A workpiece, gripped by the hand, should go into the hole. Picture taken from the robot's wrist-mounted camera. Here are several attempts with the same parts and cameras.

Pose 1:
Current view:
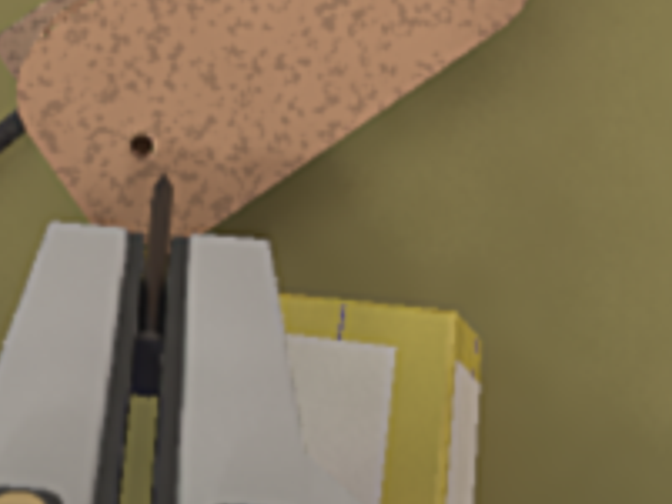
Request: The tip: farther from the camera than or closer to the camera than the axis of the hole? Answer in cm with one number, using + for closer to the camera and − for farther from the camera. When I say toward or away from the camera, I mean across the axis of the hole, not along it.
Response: -0.13

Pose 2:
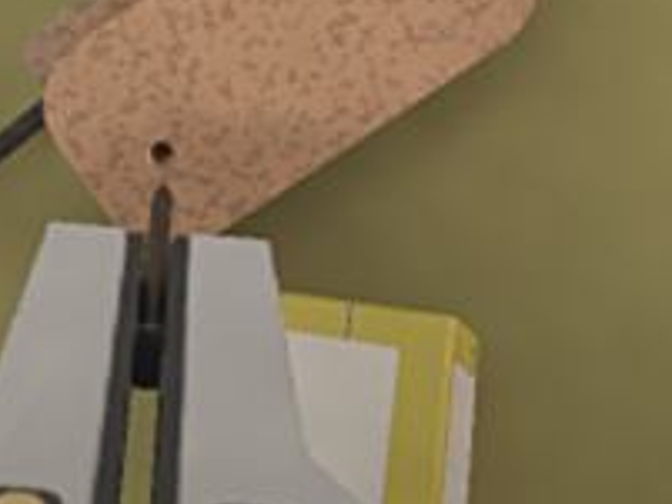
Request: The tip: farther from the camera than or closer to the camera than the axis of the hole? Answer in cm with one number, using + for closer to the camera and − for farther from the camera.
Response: 0.18

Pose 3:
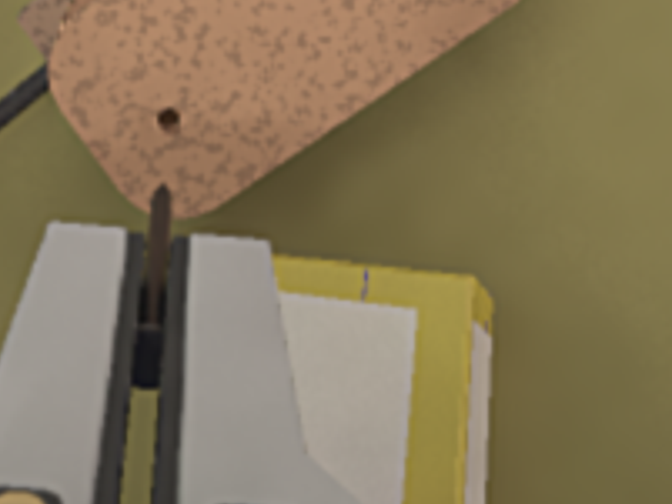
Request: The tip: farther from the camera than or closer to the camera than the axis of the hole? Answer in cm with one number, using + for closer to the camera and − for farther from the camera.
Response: -0.36

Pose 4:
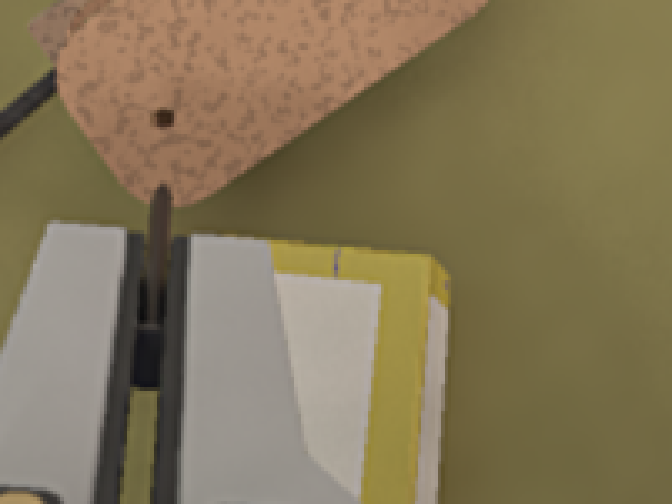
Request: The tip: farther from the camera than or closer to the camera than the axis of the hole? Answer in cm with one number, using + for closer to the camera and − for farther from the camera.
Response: 0.26

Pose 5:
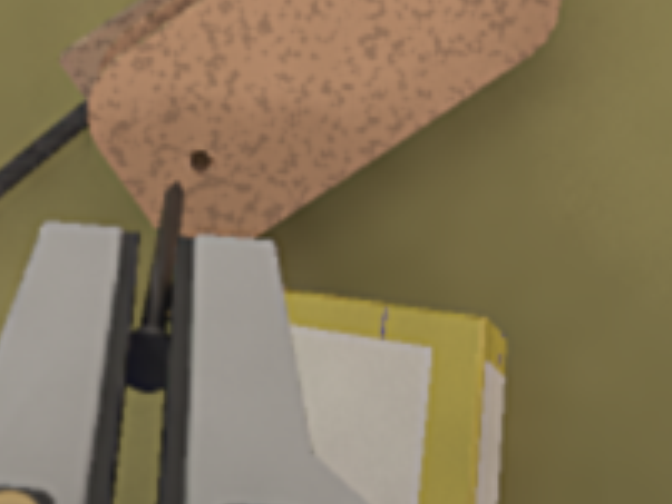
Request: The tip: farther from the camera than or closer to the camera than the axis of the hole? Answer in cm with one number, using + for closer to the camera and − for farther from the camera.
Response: 0.58

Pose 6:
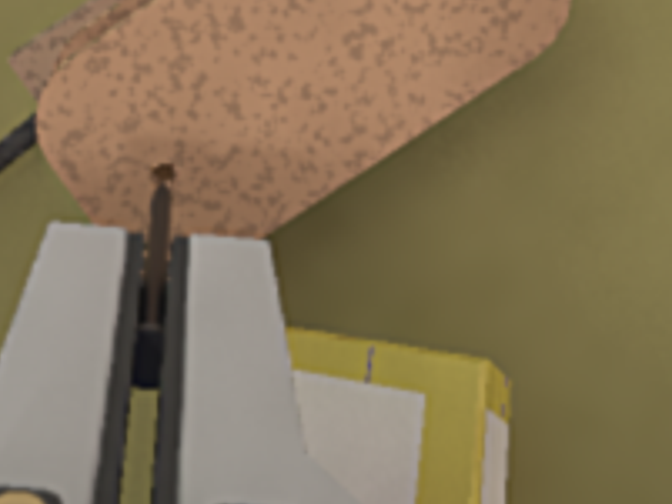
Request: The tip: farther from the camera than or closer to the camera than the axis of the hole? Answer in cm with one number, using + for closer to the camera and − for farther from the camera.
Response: 0.00

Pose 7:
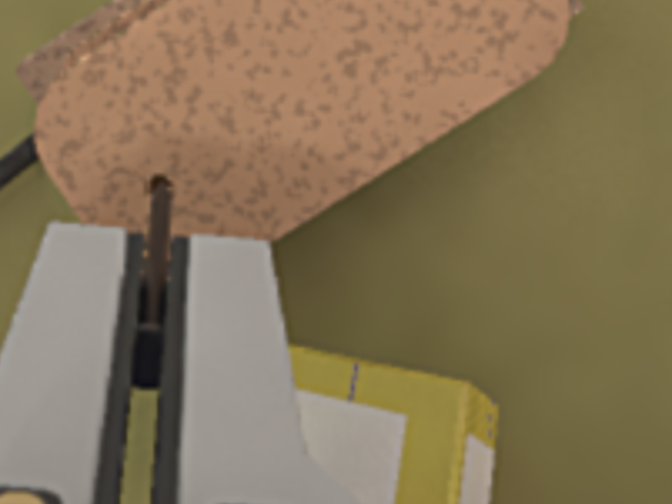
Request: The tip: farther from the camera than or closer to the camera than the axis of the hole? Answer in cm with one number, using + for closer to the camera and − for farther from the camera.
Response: 0.24

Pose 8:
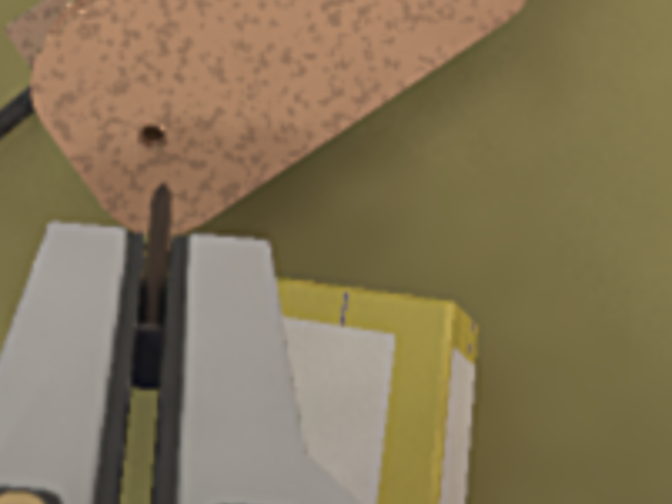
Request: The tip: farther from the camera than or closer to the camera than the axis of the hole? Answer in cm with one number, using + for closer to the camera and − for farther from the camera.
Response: -0.20
